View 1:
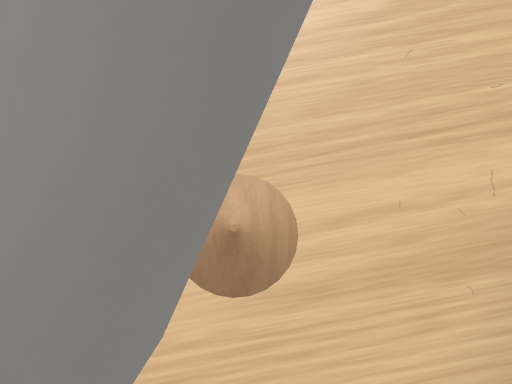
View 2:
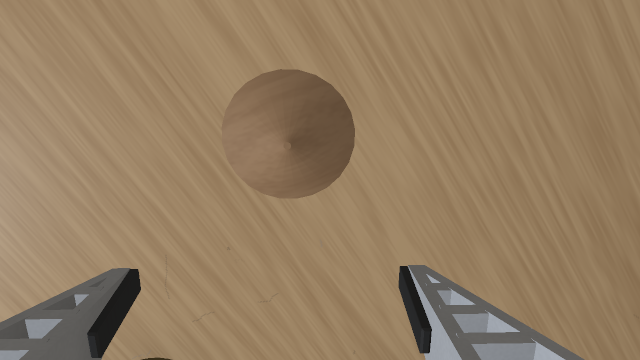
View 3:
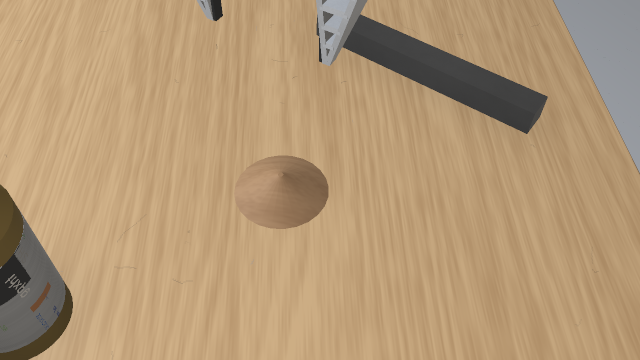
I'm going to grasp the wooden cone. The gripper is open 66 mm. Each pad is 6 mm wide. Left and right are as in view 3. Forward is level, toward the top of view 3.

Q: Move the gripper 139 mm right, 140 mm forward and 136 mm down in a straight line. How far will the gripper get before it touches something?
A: About 198 mm
